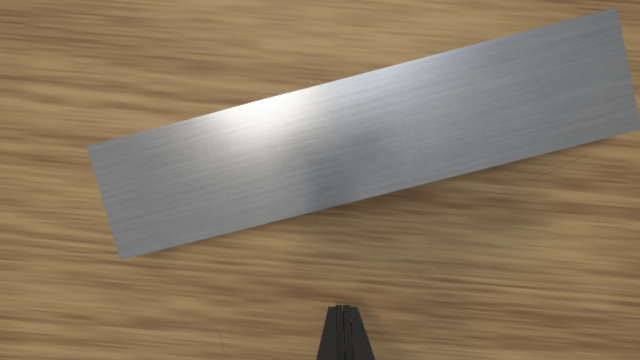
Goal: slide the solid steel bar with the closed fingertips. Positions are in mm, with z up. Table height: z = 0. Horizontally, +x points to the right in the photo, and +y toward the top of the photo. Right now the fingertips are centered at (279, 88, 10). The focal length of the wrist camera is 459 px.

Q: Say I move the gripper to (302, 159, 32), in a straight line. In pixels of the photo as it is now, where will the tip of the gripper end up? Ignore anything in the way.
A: (439, 74)

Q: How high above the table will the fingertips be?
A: 32 mm

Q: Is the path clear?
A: Yes

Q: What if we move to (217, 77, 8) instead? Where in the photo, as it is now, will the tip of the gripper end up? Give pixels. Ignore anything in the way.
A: (152, 342)
